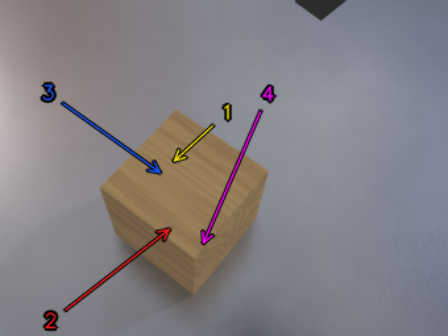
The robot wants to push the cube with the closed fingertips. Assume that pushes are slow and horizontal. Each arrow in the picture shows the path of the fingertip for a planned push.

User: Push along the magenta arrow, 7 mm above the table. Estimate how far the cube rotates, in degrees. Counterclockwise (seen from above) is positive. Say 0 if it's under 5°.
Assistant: -55
